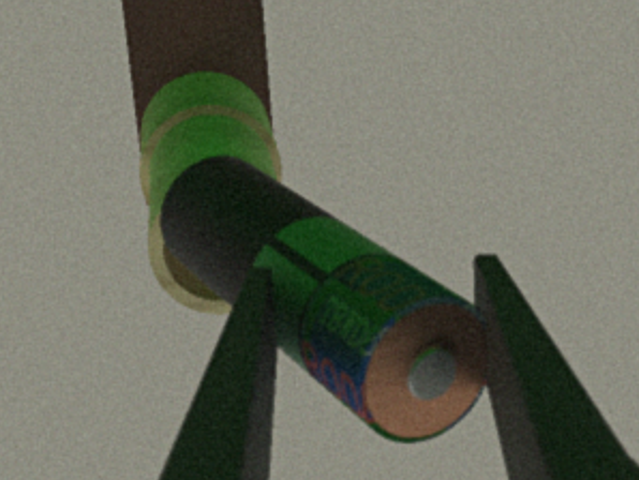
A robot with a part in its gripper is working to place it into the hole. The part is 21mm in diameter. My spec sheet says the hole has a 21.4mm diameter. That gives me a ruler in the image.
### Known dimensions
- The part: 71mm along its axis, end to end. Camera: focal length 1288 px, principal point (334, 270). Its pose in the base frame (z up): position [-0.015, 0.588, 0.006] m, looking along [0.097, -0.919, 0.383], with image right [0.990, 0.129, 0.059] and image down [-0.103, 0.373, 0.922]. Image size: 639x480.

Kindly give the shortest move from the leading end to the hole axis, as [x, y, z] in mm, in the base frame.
[0.5, 0.0, 10.7]
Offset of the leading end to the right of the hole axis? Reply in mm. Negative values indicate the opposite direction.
-0.2
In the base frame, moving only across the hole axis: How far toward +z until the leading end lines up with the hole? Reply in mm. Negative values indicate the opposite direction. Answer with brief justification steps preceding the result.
Move to the right ≈ 0.2 mm, along [1.00, 0.00, -0.03]
Move away from the viewer ≈ 10.7 mm, along [0.03, 0.00, 1.00]
z: 0.2 × -0.03 + 10.7 × 1.0 = 10.7 mm
Final answer: 10.7
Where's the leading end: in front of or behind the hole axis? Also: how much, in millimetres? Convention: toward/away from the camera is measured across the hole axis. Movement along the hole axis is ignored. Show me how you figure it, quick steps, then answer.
Leading end at (215, 213), hole at (221, 248)
Gap along the axis ≈ 10.3 mm
Pushed straight in, it lands at (213, 194)
Its miss has a component of 54.8 px toward the viewer
Scale that way ≈ 5.13 px/mm
Offset = 54.8 / 5.13 = 10.7 mm
Final answer: 10.7 mm in front
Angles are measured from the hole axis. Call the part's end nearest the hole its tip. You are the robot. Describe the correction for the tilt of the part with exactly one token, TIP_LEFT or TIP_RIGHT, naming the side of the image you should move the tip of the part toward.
TIP_RIGHT
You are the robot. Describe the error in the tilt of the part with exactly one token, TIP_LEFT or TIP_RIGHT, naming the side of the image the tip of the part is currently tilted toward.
TIP_LEFT
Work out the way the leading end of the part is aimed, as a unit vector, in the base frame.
[-0.35, -0.94, -0.02]
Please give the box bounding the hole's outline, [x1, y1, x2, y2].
[163, 193, 278, 301]
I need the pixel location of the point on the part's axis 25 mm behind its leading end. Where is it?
(278, 259)
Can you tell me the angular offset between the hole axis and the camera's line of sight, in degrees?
21
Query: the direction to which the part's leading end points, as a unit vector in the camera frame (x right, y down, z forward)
[-0.47, -0.33, 0.82]
